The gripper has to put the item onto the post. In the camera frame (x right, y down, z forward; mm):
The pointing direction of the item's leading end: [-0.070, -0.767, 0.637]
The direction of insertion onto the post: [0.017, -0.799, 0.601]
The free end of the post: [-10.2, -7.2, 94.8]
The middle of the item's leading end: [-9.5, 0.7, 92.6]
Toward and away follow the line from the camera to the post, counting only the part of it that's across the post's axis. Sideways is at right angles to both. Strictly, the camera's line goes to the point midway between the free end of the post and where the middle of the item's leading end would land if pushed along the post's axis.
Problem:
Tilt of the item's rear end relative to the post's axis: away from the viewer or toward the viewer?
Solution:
Toward

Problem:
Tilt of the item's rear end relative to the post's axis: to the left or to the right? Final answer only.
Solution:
Right

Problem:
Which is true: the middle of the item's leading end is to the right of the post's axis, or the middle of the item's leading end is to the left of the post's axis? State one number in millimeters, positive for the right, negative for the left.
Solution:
1.2

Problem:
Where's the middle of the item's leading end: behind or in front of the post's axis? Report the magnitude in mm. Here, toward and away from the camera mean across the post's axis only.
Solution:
2.8 mm behind
